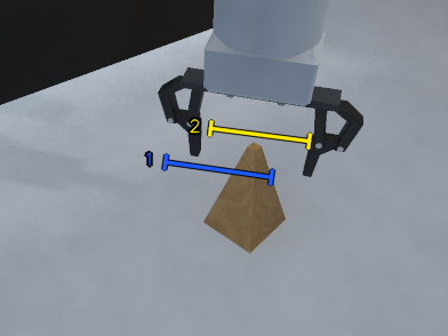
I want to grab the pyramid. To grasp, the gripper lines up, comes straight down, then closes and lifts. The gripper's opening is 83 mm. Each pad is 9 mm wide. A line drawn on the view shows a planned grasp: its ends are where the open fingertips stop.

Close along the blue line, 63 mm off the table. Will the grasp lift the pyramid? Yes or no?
No
